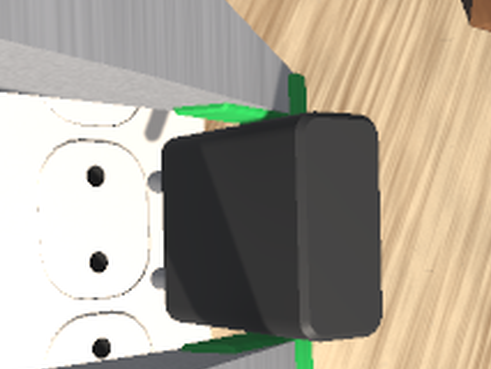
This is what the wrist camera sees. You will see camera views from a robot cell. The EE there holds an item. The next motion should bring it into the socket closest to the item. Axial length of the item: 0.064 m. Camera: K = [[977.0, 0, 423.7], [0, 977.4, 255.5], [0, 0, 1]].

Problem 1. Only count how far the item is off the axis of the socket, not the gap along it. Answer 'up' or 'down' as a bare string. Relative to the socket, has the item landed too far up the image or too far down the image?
down
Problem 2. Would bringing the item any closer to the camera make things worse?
Yes
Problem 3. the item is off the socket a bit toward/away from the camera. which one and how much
toward, 7 mm
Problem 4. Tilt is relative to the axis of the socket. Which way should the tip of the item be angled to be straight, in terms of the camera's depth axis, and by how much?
Toward the camera, 14°
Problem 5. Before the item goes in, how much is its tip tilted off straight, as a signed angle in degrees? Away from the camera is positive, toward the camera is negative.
+14°
